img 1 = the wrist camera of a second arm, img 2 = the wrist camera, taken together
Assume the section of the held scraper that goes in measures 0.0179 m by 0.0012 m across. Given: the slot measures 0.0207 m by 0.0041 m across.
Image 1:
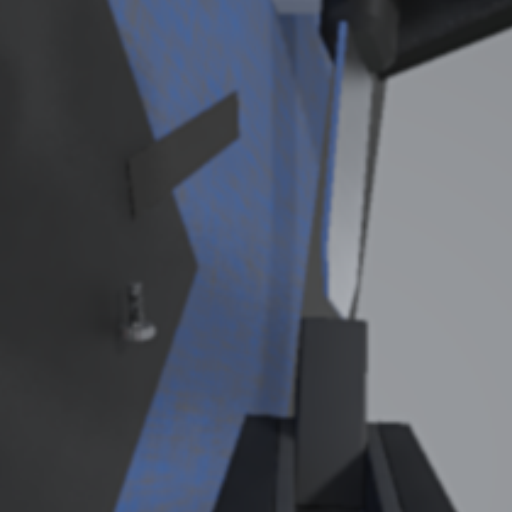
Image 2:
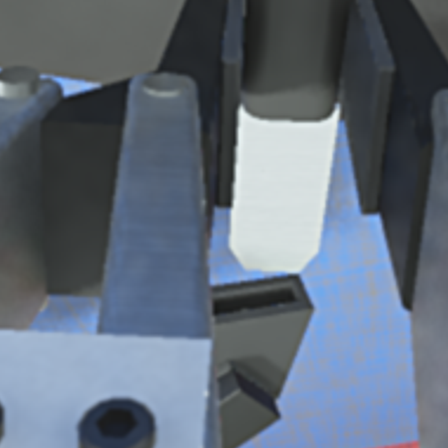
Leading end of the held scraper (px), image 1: (336,308)
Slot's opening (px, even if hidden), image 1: (328,358)
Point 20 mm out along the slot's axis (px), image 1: (332,256)
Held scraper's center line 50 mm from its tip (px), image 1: (357,47)
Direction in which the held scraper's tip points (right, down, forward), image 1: [-0.08, 0.98, -0.18]
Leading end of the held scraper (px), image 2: (271,269)
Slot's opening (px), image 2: (251,298)
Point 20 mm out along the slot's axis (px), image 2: (272,236)
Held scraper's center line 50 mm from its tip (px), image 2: (288,98)
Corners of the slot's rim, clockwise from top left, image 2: (203,298), (291,284), (298,299), (208,314)
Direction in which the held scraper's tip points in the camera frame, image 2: [-0.05, 0.77, 0.64]
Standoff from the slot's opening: 10.7 mm
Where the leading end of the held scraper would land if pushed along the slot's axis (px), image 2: (260,302)
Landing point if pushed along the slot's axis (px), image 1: (334,364)
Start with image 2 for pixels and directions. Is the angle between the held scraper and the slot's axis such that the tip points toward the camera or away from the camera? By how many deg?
Away, 8 degrees
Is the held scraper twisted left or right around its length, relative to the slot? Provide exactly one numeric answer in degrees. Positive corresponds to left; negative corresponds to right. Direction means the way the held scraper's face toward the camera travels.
20
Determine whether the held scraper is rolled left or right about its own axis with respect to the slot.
Left
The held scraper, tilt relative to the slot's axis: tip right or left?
Right
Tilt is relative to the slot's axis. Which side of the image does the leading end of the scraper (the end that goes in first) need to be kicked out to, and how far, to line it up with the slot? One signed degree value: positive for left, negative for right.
8°
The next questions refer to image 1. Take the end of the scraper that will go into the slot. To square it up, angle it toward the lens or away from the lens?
Toward the lens
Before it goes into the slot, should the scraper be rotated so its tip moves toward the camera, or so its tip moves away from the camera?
It should be rotated so its tip moves toward the camera.
